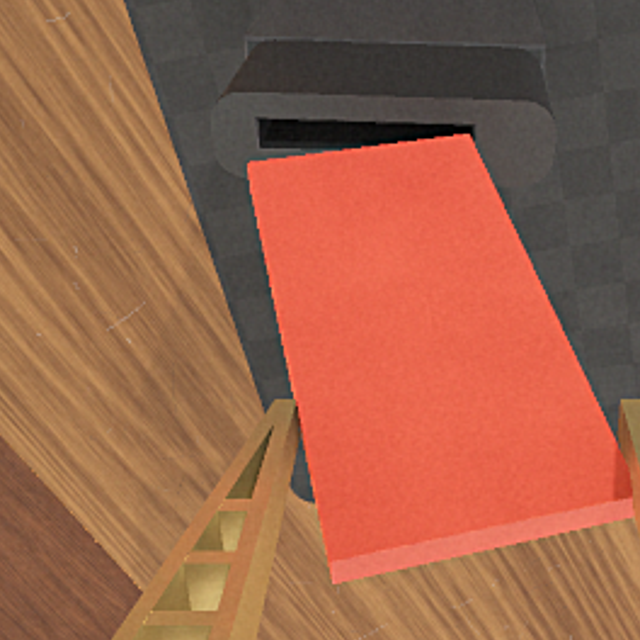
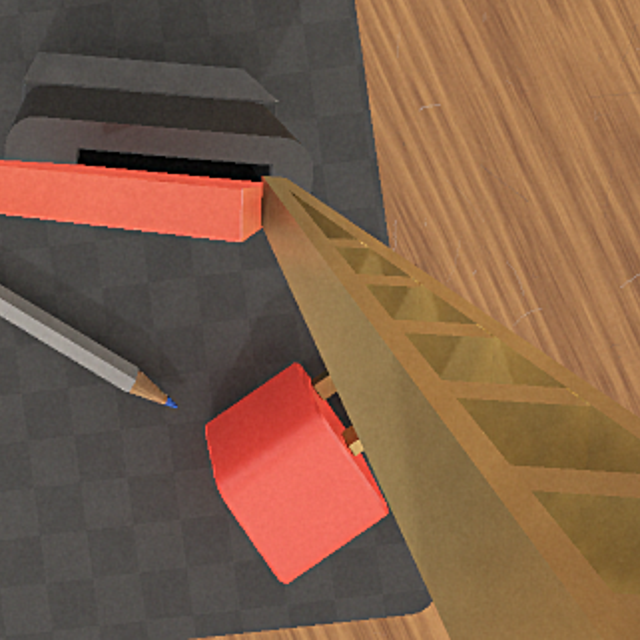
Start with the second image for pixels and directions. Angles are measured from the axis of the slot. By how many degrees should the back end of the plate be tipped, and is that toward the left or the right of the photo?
9°, toward the right.
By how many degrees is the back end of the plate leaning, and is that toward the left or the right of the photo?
9°, toward the left.
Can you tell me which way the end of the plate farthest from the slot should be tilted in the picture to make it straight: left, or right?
Right
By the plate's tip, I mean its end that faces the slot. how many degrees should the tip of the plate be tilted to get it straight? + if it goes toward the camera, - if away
+20°
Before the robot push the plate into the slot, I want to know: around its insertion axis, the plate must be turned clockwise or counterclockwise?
Clockwise
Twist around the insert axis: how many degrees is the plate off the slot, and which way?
2°, counterclockwise
